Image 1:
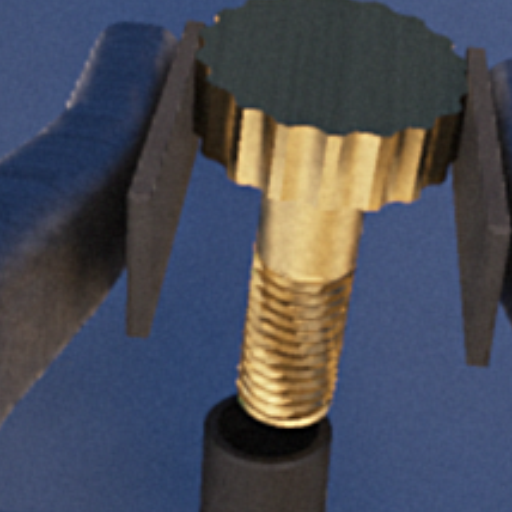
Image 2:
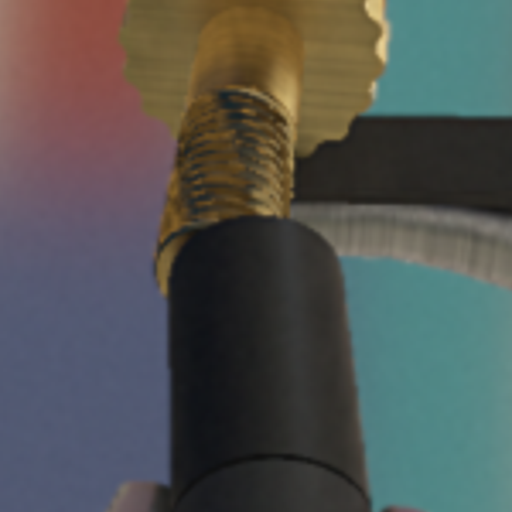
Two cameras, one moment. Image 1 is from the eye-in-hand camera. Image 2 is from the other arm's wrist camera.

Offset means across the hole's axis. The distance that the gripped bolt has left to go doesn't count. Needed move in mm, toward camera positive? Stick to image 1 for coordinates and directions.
2.8 mm

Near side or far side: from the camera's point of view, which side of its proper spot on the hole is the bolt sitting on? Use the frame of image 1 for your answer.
Far side

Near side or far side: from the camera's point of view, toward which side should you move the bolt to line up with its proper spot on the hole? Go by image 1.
Near side

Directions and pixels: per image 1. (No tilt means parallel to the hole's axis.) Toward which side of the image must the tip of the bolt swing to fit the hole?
Right

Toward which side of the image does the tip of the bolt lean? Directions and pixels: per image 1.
Left

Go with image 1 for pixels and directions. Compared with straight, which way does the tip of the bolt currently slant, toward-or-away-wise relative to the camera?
Away from the camera

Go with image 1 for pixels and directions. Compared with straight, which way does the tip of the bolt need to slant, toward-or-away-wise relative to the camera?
Toward the camera

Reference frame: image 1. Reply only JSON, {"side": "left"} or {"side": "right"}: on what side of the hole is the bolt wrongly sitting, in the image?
{"side": "right"}

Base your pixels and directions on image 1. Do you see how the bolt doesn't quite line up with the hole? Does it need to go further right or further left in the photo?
It needs to go further left.
